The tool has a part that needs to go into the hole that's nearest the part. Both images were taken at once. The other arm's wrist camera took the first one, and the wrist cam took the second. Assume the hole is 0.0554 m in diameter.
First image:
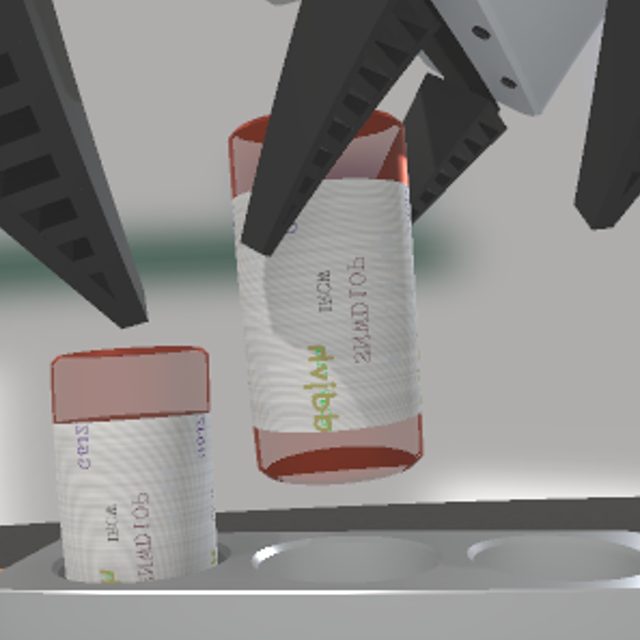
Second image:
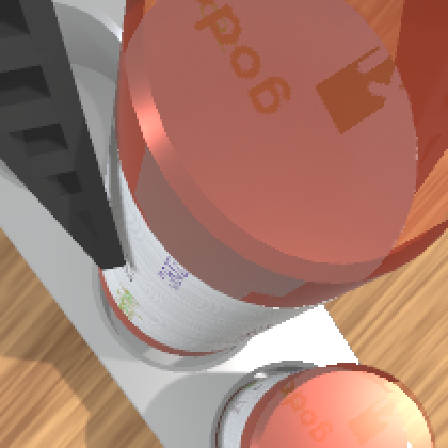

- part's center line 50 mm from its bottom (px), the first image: (327, 296)
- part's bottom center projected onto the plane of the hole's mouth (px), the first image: (342, 556)

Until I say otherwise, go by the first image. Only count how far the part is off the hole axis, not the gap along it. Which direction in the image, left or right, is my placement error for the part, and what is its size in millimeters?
Left, 2 mm

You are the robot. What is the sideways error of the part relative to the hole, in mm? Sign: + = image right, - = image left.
-2 mm

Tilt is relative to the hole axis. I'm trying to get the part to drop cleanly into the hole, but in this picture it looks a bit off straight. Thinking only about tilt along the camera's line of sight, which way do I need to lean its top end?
Away from the camera

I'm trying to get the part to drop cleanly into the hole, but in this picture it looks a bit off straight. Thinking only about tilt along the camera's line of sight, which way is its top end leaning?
Toward the camera
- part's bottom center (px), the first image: (340, 463)
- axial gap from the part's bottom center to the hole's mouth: 29 mm
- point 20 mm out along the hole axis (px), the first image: (346, 492)

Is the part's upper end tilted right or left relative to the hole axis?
left

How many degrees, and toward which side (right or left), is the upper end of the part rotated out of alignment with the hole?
4° to the left
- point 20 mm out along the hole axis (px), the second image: (184, 270)
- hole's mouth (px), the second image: (182, 283)
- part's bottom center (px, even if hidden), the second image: (186, 269)
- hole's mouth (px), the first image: (347, 556)
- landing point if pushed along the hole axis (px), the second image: (183, 288)
